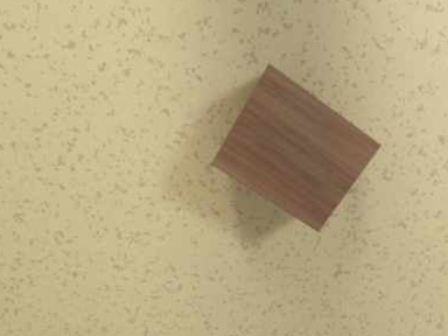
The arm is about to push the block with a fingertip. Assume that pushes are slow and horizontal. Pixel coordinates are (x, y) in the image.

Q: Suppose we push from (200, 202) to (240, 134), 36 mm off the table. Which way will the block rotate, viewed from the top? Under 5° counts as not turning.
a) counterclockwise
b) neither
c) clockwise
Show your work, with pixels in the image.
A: In the image, it goes mostly up.
The center of mass is at (294, 147). Projected to the push's height, it's at (295, 152).
The push's line passes left of the center of mass.
Pushing up, left of the center of mass, turns it clockwise.
Answer: c
